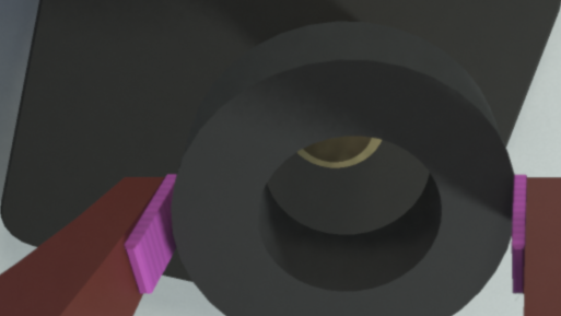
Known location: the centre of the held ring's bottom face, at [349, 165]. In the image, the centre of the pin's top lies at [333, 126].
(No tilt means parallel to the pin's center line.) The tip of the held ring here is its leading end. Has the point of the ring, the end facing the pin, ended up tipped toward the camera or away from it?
Toward the camera
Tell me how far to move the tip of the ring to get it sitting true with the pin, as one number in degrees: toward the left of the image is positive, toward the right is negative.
-5°
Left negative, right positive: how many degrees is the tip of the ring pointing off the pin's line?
-5°
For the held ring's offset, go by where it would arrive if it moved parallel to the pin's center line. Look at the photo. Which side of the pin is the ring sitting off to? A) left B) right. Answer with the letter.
B
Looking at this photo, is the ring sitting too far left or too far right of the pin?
It's sitting too far right.
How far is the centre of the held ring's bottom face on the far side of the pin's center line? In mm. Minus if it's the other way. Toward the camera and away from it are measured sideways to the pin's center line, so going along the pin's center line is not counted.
4.0
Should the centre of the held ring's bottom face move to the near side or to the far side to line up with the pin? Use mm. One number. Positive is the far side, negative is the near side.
-4.0
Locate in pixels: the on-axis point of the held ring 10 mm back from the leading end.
[350, 194]
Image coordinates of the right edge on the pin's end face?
[373, 132]
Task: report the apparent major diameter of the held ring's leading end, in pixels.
311
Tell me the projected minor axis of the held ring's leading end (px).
269
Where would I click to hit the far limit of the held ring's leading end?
[327, 290]
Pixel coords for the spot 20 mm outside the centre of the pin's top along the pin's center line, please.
[323, 177]
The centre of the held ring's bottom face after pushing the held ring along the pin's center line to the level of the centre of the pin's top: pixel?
[351, 150]
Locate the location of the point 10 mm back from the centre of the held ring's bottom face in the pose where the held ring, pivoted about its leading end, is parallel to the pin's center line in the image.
[345, 192]
